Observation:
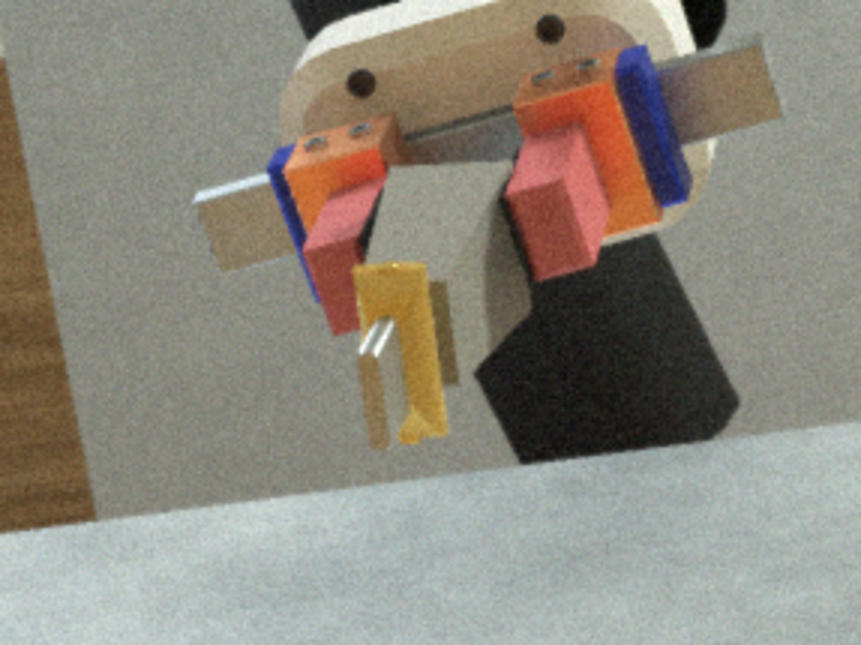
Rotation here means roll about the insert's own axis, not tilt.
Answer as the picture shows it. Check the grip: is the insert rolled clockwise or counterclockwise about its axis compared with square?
clockwise
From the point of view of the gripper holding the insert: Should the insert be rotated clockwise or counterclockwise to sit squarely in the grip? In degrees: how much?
clockwise, 12 degrees
